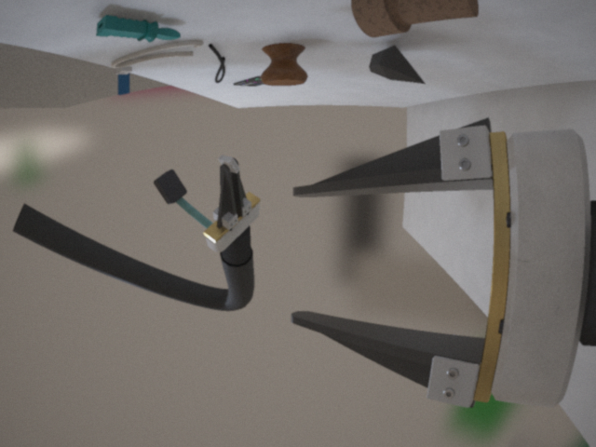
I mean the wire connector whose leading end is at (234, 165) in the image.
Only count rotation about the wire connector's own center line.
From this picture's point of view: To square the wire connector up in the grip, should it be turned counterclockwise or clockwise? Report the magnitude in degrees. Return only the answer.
Clockwise, 15 deg
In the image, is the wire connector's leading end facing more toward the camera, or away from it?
Toward
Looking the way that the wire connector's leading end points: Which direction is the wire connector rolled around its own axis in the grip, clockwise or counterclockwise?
Clockwise
